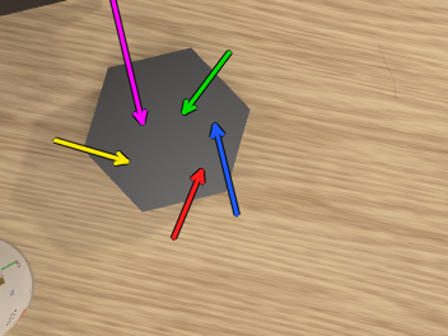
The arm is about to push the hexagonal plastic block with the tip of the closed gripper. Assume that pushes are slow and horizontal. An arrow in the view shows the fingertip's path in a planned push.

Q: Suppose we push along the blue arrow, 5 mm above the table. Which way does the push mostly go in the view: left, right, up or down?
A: up

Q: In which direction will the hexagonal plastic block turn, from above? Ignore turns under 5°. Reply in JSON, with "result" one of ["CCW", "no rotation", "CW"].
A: {"result": "CCW"}
